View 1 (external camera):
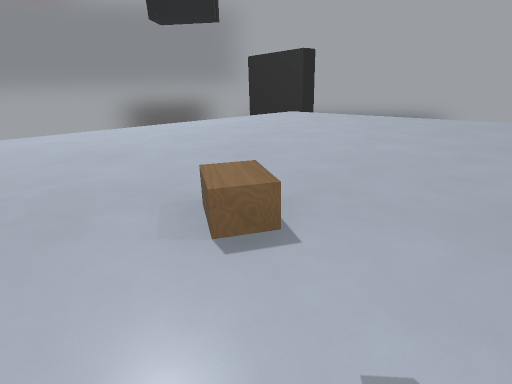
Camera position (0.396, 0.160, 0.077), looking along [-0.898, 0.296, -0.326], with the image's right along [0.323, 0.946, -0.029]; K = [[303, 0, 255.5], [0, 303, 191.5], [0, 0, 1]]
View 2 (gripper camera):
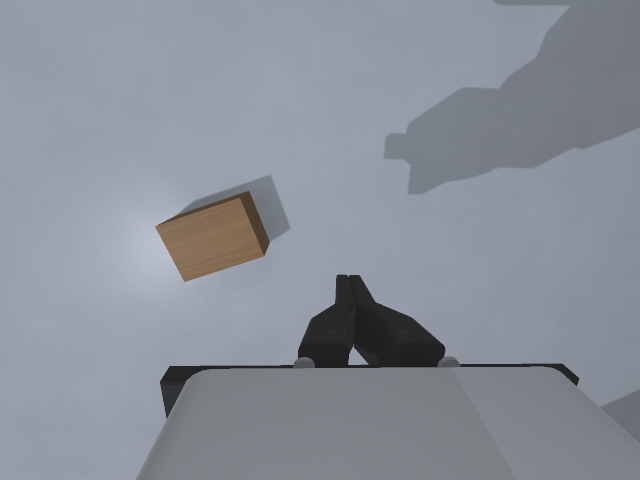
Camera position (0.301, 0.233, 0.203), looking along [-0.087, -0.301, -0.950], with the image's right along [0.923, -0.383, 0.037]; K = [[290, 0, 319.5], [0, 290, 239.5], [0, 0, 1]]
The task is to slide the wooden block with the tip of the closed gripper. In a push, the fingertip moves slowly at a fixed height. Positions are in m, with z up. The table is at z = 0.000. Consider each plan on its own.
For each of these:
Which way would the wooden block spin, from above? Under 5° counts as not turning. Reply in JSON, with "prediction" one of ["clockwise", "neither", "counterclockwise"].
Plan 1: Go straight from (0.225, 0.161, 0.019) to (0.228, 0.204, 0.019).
{"prediction": "counterclockwise"}
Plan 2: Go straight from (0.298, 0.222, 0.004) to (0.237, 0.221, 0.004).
{"prediction": "counterclockwise"}
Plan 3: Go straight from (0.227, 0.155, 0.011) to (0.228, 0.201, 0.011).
{"prediction": "counterclockwise"}
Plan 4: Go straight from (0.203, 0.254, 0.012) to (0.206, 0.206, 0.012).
{"prediction": "counterclockwise"}
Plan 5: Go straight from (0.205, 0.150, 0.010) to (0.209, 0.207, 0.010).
{"prediction": "clockwise"}
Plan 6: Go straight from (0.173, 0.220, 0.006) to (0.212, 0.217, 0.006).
{"prediction": "clockwise"}
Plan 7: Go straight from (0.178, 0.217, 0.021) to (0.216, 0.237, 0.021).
{"prediction": "clockwise"}
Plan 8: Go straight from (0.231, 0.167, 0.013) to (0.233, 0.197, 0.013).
{"prediction": "counterclockwise"}
